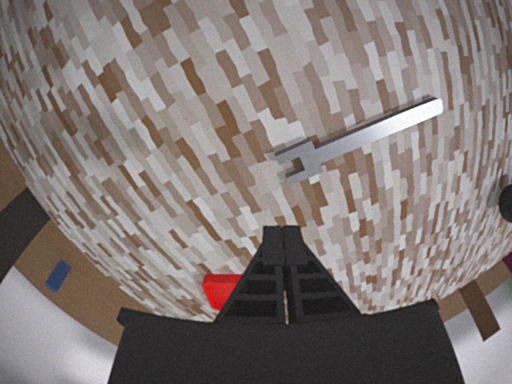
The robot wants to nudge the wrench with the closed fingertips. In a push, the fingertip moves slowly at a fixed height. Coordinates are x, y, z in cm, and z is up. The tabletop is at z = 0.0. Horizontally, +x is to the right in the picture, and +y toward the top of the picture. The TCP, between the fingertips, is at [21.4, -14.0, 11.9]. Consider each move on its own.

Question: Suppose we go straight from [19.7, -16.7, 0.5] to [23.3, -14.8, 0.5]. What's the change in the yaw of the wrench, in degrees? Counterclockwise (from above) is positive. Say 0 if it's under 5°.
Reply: 0

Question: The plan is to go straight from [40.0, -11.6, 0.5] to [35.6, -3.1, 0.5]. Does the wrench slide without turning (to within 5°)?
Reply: No

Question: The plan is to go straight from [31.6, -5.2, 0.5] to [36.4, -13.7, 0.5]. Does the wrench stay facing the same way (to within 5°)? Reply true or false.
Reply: false

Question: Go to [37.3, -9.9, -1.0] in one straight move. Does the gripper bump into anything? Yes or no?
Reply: Yes

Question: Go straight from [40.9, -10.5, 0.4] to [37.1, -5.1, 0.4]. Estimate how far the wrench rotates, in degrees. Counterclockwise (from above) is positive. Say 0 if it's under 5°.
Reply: 22

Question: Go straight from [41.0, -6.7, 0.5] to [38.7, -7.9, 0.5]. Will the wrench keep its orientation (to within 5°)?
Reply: Yes

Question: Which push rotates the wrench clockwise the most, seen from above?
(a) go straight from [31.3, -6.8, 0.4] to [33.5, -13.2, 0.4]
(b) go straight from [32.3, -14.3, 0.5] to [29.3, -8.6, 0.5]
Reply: (a)

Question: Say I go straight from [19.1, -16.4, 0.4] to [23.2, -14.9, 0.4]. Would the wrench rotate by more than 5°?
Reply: No.
